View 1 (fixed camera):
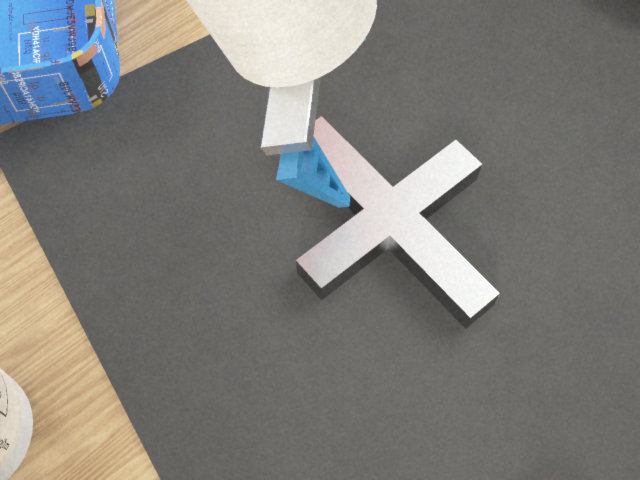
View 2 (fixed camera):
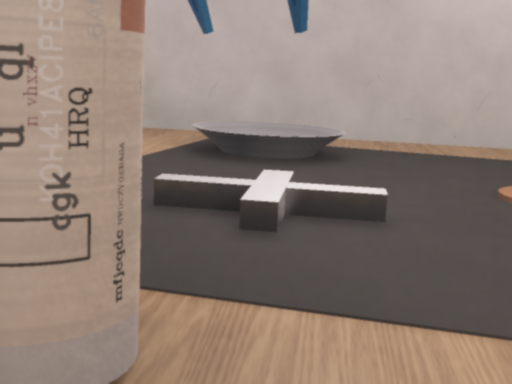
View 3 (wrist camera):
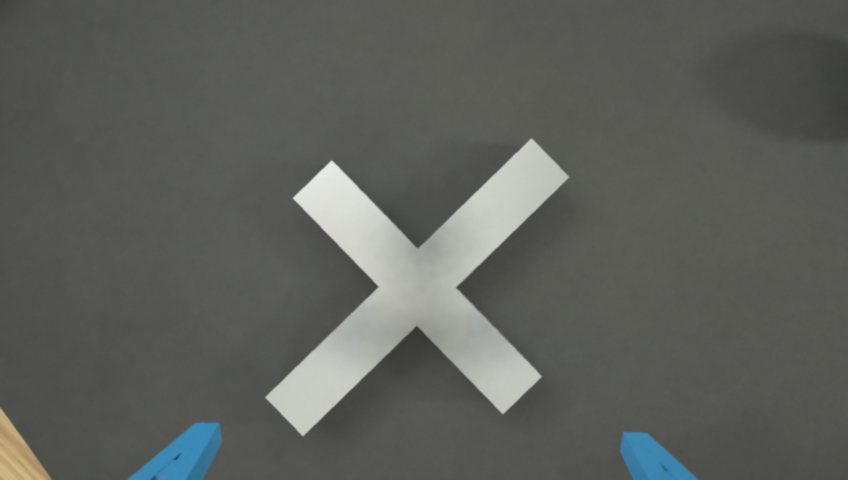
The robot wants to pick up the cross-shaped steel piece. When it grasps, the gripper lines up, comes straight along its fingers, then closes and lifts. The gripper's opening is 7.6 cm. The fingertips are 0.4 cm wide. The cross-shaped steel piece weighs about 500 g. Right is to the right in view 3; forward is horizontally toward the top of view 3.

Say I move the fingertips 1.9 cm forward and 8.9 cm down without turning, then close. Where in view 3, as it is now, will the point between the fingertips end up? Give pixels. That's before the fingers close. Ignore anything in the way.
(422, 290)

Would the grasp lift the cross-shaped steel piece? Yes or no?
Yes

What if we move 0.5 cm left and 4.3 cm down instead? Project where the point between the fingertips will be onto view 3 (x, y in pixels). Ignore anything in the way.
(405, 376)

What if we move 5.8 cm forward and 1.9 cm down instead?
(421, 147)

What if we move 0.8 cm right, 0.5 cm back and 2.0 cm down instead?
(458, 425)
